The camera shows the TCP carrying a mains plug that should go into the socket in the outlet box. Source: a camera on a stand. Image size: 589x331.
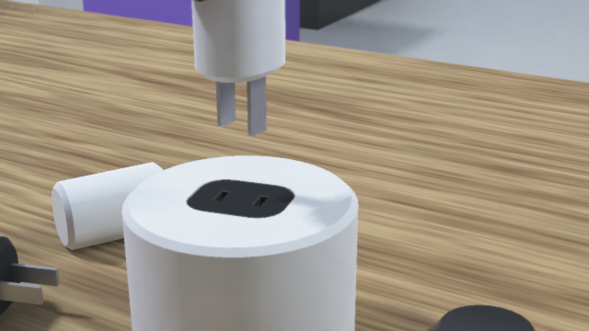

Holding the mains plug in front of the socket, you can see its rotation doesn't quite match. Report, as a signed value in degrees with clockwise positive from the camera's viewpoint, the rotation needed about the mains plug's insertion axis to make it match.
-24 degrees
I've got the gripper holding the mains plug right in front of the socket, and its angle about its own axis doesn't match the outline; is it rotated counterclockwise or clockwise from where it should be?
It's rotated 24° clockwise from where it should be.
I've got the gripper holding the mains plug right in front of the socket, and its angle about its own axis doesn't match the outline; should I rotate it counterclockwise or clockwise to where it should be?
Rotate it 24° counterclockwise.
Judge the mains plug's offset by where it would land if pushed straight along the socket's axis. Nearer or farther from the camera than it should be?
farther
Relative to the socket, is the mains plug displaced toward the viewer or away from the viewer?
Away from the viewer
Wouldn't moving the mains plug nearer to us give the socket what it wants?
Yes
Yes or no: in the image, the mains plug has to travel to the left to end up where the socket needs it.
Yes
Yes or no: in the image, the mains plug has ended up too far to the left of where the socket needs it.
No
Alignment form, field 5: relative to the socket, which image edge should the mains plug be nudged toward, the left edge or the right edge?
Left edge
